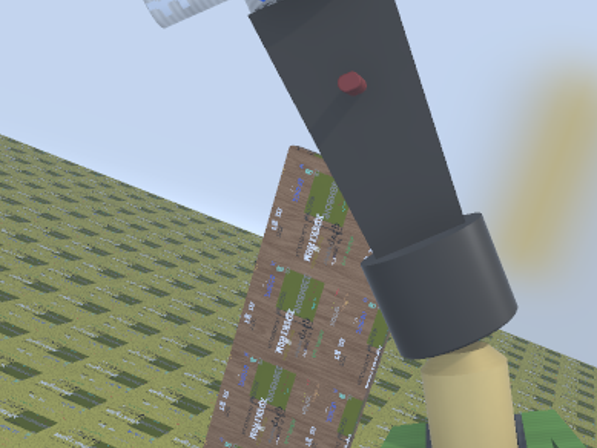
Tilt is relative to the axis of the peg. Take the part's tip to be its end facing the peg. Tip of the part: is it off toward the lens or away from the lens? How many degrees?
Away from the lens, 5°

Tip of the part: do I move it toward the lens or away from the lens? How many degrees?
Toward the lens, 5°

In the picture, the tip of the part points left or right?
right

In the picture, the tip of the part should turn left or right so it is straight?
left

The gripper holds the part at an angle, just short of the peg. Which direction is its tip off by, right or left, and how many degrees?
Right, 14 degrees
